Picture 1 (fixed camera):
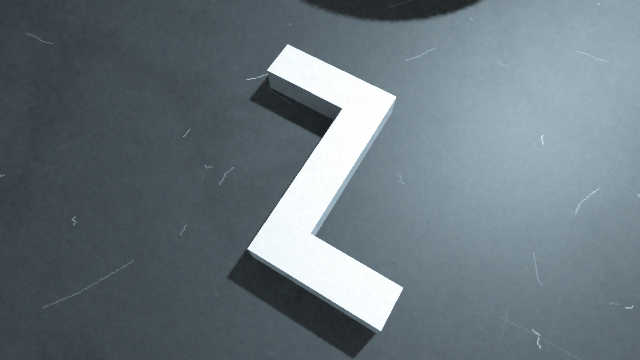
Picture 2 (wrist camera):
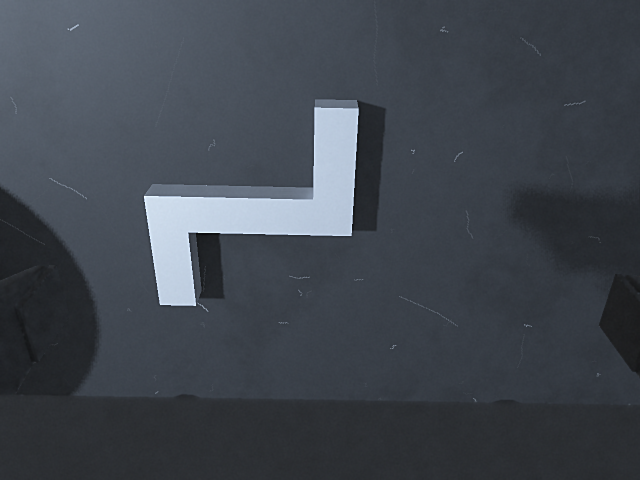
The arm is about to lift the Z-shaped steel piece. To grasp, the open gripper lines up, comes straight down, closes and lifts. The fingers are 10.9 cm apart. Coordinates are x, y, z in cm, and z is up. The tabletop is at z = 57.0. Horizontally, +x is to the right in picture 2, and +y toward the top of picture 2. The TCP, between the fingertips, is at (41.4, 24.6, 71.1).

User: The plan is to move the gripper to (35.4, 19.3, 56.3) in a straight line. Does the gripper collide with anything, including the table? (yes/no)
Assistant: yes
